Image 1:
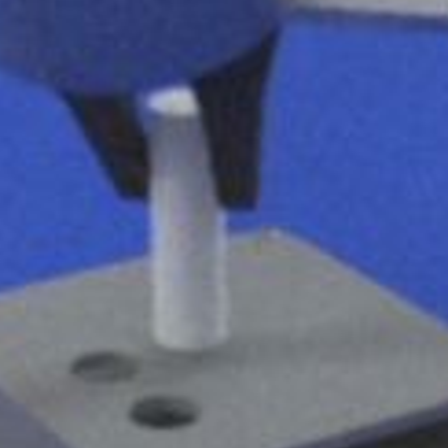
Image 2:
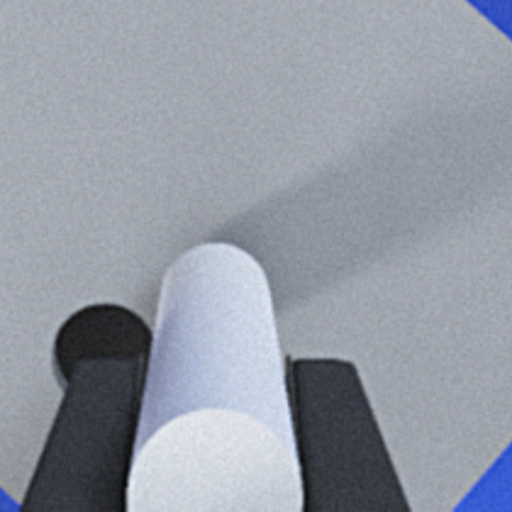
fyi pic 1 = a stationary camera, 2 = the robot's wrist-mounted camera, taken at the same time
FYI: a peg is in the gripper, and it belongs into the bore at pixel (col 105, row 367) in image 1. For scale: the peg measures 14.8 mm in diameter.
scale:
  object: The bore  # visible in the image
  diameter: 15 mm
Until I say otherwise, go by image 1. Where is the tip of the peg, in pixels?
x=190, y=334
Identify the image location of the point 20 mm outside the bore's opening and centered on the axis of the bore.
x=101, y=276
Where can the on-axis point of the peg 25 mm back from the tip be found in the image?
x=187, y=221
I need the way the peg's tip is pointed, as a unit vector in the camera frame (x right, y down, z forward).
[0.03, 0.97, 0.24]
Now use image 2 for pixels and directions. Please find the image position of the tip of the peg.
x=215, y=298
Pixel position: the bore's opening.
x=104, y=357
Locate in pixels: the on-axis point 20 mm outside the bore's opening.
x=85, y=422
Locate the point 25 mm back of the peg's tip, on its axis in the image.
x=215, y=373
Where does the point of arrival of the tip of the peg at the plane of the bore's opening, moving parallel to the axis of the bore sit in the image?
x=215, y=286
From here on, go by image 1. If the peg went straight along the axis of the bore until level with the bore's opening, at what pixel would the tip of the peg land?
x=190, y=356
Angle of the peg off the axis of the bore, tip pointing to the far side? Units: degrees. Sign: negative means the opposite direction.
0.0
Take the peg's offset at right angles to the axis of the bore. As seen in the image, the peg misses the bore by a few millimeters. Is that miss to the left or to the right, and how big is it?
To the right, 17.9 mm
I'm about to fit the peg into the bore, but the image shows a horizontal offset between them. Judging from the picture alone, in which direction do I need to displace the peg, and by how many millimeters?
Left, 17.9 mm.
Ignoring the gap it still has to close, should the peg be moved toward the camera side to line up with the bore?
Yes
